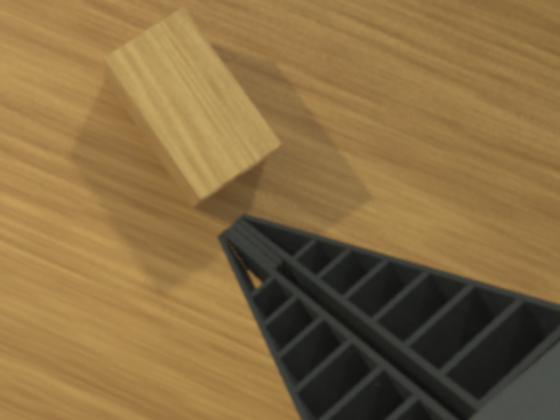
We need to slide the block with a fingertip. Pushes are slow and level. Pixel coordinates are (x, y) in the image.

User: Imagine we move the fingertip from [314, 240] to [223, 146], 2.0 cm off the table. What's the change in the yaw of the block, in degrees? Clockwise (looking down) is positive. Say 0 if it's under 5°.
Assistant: 0
